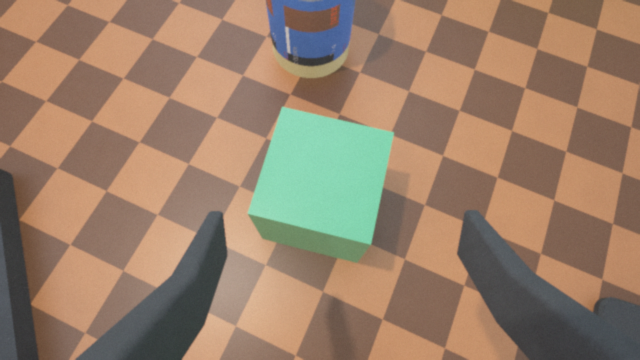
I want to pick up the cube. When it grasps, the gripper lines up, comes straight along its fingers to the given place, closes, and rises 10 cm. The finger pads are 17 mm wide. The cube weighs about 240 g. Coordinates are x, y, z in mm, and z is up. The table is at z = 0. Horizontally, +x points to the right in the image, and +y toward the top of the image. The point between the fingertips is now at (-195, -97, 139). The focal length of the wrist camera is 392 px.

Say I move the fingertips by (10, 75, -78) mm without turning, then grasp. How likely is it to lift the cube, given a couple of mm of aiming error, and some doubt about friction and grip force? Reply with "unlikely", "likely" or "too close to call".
unlikely

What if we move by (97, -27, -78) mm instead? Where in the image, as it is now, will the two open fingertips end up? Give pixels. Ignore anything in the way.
(456, 326) and (608, 324)

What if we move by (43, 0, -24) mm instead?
(353, 248) and (550, 247)

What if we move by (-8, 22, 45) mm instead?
(153, 94) and (482, 95)

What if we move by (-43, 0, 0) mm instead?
(87, 234) and (325, 233)

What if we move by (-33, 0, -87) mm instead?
(196, 269) and (339, 268)

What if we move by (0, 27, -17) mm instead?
(240, 172) and (436, 172)

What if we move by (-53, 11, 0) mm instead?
(62, 201) and (294, 200)
